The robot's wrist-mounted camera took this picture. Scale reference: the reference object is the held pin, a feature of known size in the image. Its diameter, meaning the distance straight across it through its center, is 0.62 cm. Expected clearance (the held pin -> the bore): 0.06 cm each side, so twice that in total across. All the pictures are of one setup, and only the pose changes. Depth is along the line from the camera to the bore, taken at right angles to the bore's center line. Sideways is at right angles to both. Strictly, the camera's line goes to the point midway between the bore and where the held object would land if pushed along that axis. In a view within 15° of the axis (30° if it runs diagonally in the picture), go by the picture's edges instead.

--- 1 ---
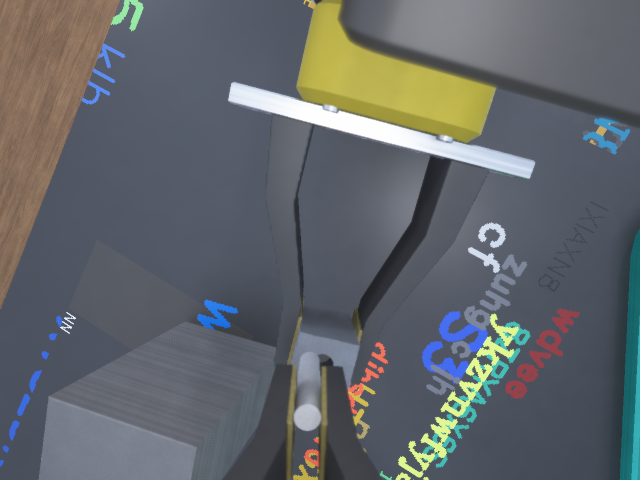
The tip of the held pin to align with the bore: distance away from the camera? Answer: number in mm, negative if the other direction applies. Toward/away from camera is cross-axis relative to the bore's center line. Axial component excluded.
1.7

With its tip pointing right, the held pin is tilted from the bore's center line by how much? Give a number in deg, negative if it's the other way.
0.9

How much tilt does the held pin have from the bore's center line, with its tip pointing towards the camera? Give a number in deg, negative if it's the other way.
-3.4

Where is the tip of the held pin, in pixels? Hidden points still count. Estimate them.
(309, 361)

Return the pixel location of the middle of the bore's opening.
(321, 365)

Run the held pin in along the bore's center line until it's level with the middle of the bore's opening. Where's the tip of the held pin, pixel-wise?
(309, 360)

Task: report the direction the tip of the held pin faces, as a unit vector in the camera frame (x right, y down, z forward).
[-0.01, -0.06, 1.00]

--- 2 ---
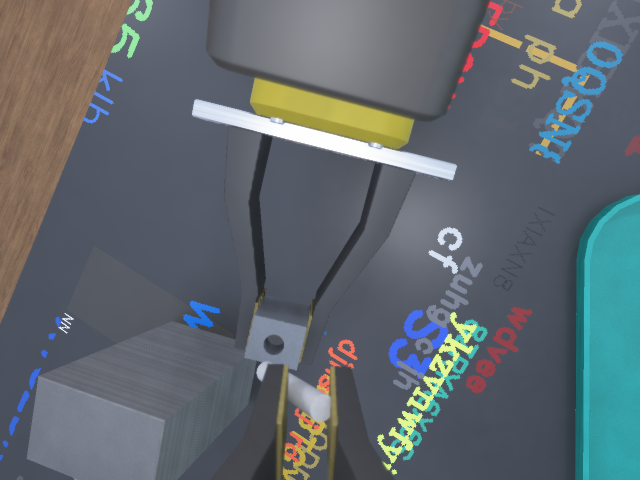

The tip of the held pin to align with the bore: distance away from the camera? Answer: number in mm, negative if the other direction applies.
-1.5

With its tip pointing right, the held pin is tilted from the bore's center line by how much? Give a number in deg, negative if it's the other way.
-23.5

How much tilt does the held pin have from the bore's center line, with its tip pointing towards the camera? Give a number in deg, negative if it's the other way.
-15.5

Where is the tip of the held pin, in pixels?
(266, 371)

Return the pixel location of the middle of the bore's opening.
(273, 344)

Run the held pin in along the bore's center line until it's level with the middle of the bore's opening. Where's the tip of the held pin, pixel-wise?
(273, 349)

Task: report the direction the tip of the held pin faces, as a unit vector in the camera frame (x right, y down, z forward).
[-0.46, 0.05, 0.89]

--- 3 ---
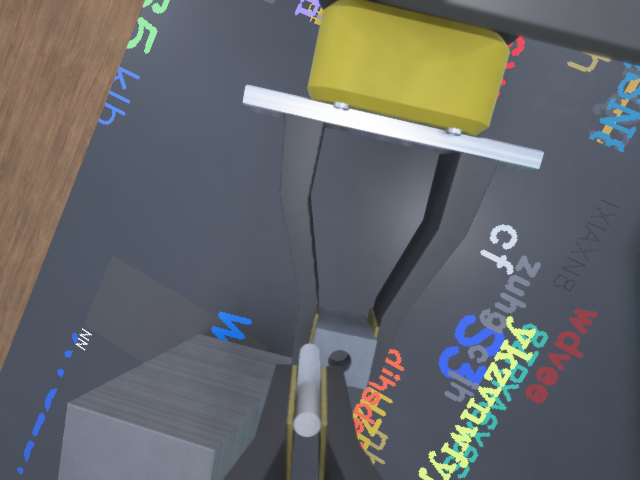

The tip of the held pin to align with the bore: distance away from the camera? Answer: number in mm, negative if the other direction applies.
3.6

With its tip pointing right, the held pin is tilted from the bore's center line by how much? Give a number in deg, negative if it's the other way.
0.6

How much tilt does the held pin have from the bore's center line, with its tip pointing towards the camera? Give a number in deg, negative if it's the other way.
6.8

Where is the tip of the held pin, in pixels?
(309, 352)

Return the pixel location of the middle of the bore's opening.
(339, 361)

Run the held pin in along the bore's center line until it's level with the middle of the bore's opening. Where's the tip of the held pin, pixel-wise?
(309, 352)

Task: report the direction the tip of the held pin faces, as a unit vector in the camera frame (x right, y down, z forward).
[-0.01, -0.18, 0.98]

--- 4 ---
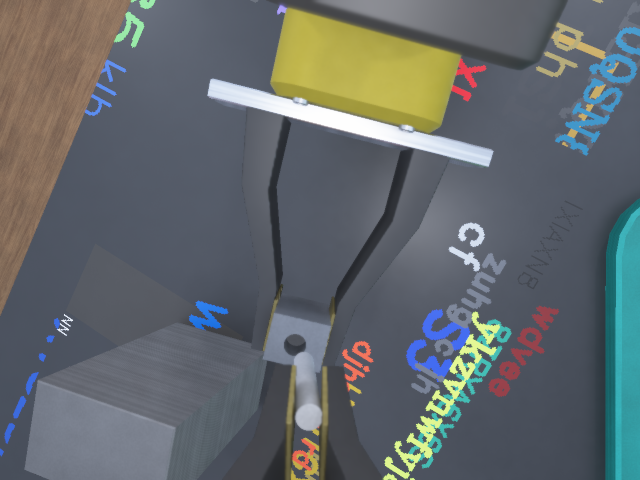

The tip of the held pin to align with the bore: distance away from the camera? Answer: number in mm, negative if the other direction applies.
-2.7

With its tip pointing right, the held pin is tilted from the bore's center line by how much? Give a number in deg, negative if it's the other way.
-3.5

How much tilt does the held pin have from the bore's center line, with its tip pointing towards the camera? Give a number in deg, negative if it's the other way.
-0.6

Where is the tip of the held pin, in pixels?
(303, 361)

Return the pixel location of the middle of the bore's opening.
(295, 345)

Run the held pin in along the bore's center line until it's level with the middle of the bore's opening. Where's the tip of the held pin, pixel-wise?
(304, 354)

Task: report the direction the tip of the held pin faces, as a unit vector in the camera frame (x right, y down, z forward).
[-0.07, -0.05, 1.00]

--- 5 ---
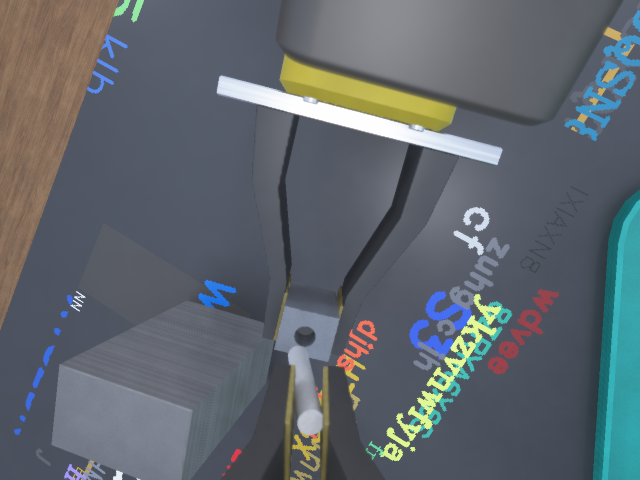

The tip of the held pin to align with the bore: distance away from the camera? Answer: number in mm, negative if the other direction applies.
-0.8

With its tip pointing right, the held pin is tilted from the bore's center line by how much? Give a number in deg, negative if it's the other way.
-7.0

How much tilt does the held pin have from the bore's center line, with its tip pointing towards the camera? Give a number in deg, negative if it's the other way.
-0.9

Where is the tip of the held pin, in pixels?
(297, 355)

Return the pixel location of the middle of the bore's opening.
(304, 336)

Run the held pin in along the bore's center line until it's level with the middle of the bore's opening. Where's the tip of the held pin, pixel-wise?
(299, 338)

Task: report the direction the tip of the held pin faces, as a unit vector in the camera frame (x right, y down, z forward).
[-0.13, -0.14, 0.98]

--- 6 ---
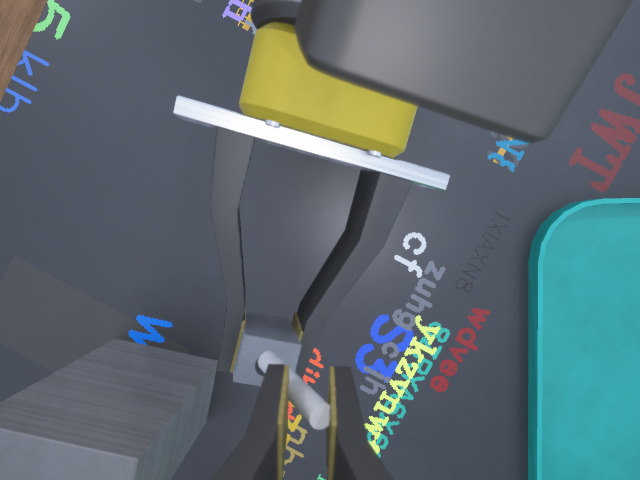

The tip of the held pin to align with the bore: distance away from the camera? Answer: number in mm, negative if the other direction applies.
5.1

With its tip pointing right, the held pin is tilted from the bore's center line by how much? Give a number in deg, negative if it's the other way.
-14.3

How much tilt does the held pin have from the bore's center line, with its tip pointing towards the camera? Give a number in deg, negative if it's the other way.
4.3

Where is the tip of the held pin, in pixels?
(267, 360)

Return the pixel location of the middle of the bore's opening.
(266, 365)

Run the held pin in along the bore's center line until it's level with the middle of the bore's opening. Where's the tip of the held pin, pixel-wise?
(265, 350)

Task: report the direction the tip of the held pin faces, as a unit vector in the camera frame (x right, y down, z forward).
[-0.45, -0.09, 0.89]

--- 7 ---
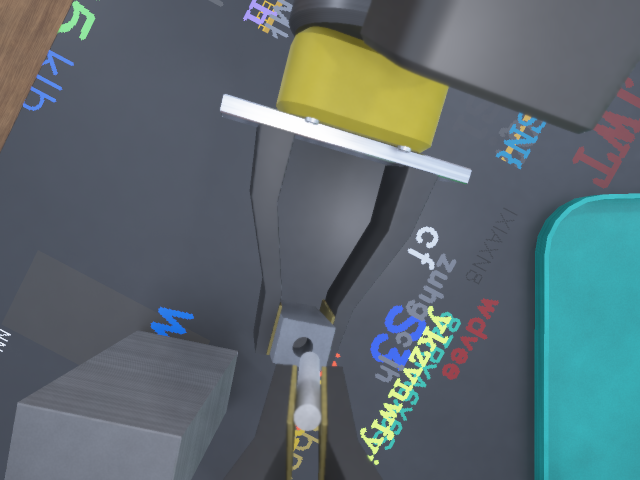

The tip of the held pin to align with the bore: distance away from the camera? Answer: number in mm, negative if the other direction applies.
1.4

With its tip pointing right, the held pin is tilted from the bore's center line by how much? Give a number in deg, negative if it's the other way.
10.3

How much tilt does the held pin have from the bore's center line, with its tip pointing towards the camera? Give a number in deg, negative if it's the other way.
-6.5

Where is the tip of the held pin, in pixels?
(309, 361)

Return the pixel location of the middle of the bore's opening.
(302, 347)

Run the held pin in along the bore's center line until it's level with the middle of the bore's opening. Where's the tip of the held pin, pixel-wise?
(300, 344)

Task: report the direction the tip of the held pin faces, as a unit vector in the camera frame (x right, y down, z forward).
[-0.01, -0.06, 1.00]

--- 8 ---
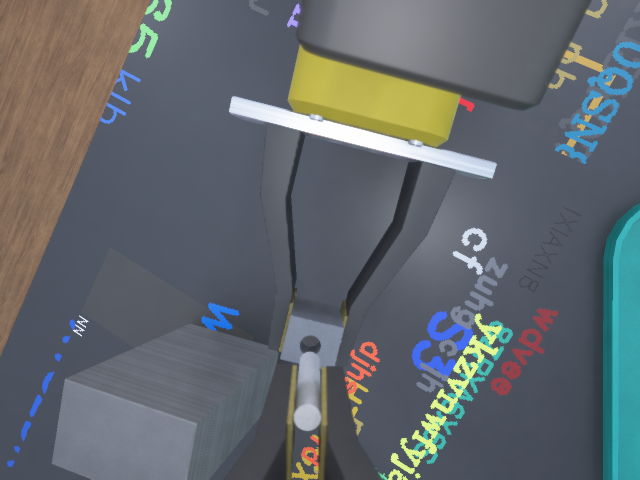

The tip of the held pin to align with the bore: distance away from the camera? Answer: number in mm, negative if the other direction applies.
0.0

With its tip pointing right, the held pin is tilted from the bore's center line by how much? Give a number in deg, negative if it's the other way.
0.0

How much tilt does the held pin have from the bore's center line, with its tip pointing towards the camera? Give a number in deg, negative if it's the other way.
0.0

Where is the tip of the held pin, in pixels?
(309, 361)

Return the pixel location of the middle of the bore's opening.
(310, 345)

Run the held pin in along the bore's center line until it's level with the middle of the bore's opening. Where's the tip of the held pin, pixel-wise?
(310, 345)

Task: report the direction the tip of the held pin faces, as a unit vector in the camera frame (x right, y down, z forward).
[-0.01, -0.06, 1.00]
